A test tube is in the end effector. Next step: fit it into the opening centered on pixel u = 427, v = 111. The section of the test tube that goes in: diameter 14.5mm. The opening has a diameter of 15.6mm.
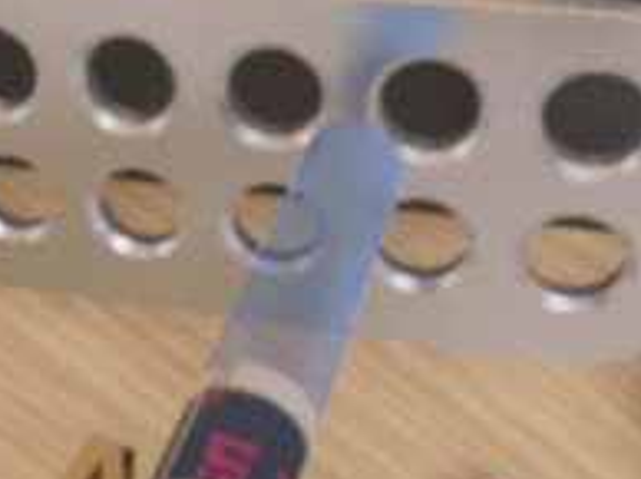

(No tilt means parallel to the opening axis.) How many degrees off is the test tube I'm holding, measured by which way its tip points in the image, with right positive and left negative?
1.6°

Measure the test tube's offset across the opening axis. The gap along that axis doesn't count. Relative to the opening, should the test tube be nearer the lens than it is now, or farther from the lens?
Nearer

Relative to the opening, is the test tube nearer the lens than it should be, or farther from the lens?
Farther

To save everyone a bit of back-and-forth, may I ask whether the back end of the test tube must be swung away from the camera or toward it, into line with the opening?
Toward

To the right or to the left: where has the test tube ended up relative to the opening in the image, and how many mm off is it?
To the left, 7.5 mm

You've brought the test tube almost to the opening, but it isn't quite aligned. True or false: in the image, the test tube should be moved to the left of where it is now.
False
